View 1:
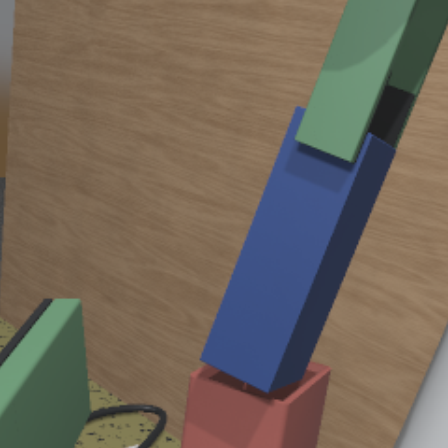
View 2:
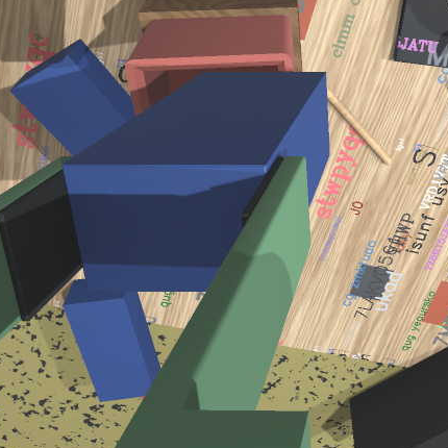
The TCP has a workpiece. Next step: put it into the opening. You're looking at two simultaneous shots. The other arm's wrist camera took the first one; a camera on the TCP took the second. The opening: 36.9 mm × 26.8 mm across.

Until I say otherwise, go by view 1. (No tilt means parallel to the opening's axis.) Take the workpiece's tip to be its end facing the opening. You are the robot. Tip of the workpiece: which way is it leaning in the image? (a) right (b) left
b
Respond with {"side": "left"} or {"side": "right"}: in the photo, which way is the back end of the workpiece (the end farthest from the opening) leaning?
{"side": "right"}
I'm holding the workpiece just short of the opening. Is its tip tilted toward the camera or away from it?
Toward the camera.
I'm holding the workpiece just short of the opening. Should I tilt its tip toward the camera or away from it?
Away from the camera.
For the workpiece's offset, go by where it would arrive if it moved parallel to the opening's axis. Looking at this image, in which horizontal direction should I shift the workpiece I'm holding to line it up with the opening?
To the right.
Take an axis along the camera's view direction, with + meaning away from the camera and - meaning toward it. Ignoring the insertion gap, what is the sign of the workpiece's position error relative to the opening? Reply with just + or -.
-
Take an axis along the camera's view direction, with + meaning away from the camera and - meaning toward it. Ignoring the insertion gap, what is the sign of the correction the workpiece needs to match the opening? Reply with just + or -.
+
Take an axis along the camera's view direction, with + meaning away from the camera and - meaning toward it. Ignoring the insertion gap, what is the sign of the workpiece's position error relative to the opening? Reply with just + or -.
-
